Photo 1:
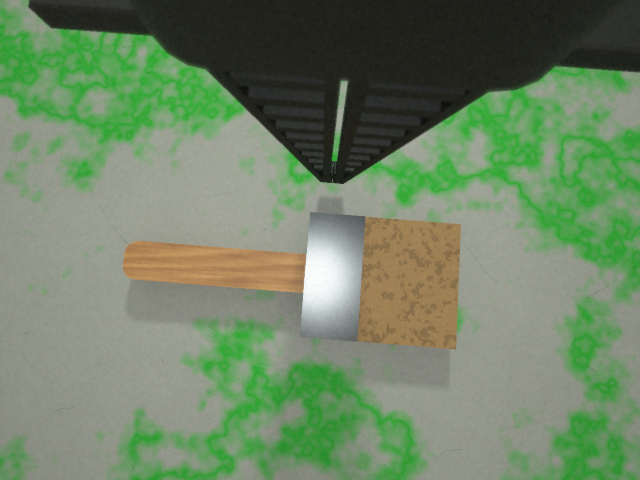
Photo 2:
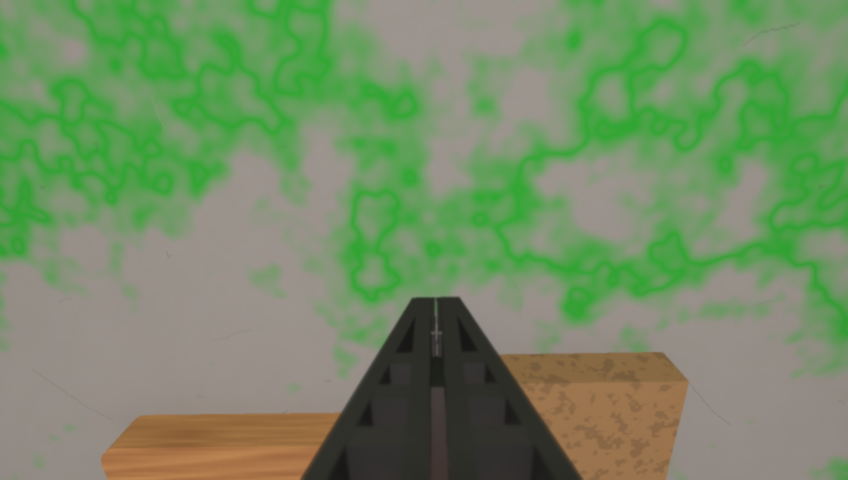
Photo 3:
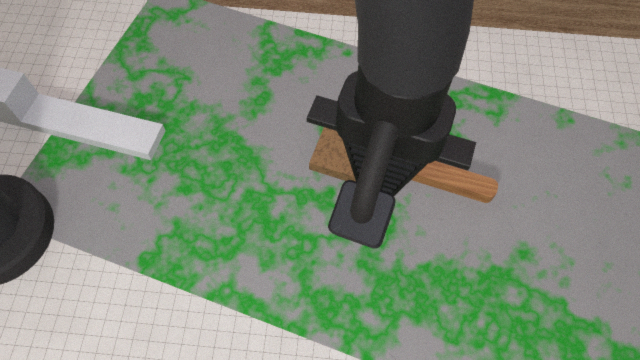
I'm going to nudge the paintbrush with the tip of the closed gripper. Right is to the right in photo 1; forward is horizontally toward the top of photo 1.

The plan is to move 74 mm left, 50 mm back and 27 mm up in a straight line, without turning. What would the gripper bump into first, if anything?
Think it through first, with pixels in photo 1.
Path of the gripper's tip: (332, 177) to (150, 281)
Height above the table: 7 mm to 35 mm
Nothing is in the way.
Answer: Nothing
